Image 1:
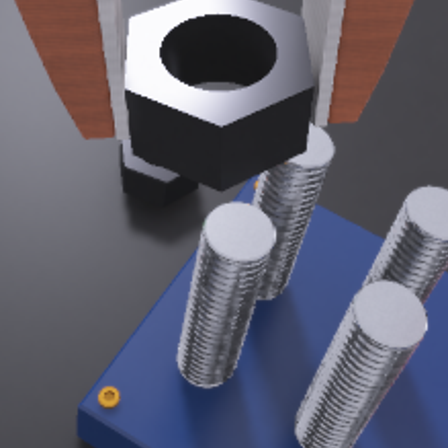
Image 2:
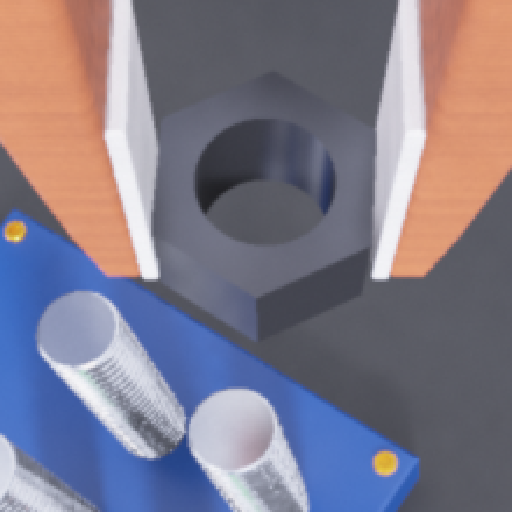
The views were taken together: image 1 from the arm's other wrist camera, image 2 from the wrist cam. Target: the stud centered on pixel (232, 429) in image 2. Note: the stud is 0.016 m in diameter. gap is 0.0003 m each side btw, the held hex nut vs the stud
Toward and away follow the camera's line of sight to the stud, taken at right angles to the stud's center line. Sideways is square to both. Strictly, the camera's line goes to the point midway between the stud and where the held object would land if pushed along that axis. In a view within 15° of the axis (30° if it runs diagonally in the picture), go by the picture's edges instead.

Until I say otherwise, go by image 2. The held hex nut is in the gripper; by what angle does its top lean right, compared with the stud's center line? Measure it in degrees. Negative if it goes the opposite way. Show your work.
Leading end at [265, 237]
10 mm back along its center line: [265, 197]
If it were straight, that would be at [253, 196]
The difference has a component of 10.2 px right
At about 8.35 px/mm, that's 10.2 / 8.35 = 1.2 mm
Its top leans asin(1.2 / 10) = 7° that way, so its leading end points left
Answer: 7
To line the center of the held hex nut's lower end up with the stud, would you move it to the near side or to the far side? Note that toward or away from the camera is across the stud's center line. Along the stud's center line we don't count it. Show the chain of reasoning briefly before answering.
Image 2: leading end at [265, 237], stud at [232, 429]
Image 1: leading end at [218, 118], stud at [240, 229]
Let g be the gap along the axis, d the offset away from image 2's camera, and s the offset to the right in image 2
s ≈ 14.9 mm
In image 2 it looks 19.9 mm out along the axis: 0.34 g + 0.93 d - 0.12 s = 19.9
In image 1 it looks 15.6 mm out along the axis: 0.61 g - 0.62 d - 0.49 s = 15.6
Solving: g = 44.7 mm, d = 7.0 mm
Answer: Near side
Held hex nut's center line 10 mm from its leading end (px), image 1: [218, 69]
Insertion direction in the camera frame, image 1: [-0.17, 0.66, 0.73]
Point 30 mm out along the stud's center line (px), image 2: [197, 365]
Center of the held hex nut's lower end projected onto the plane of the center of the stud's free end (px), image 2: [299, 362]
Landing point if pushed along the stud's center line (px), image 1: [188, 277]
